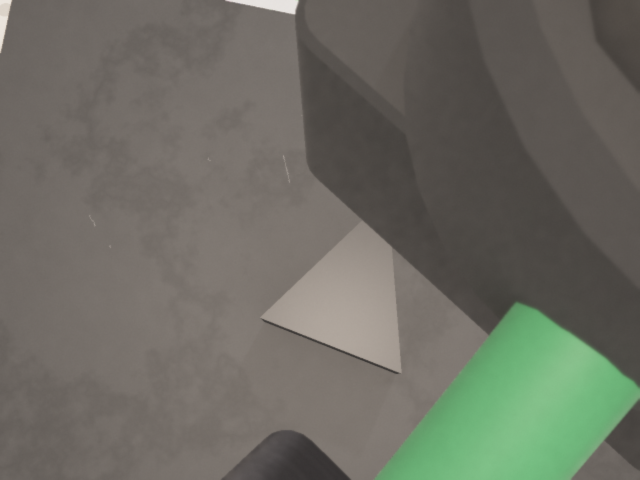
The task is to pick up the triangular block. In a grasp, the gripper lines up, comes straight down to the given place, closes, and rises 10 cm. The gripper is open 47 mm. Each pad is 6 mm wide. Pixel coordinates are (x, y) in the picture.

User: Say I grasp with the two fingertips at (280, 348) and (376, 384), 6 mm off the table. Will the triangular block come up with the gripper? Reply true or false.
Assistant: false
